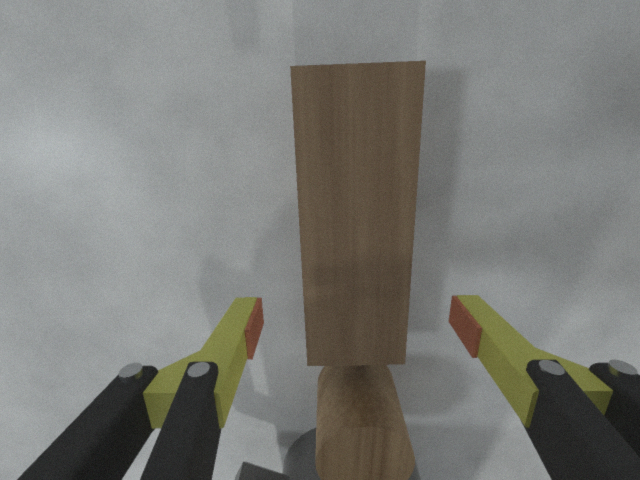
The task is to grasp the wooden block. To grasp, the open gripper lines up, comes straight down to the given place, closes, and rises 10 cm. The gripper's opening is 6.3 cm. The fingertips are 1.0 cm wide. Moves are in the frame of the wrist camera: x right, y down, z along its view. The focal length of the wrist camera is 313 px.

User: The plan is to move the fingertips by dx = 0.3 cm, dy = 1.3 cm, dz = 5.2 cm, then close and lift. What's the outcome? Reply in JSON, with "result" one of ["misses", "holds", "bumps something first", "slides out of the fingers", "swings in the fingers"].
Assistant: {"result": "holds"}

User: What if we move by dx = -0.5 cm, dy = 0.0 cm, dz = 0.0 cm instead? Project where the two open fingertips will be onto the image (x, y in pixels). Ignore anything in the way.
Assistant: [249, 310] and [435, 308]

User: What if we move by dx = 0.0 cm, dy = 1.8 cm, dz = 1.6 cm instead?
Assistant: [270, 346] and [432, 344]

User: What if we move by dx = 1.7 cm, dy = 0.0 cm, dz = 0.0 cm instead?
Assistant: [311, 310] and [498, 308]

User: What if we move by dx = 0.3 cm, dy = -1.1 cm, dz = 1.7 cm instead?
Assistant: [279, 273] and [439, 271]

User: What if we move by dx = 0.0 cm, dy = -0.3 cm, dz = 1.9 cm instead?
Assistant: [271, 291] and [430, 289]

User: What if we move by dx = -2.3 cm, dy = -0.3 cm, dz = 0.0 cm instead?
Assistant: [195, 301] and [381, 299]

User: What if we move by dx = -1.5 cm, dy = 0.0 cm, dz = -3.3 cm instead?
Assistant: [172, 343] and [442, 341]
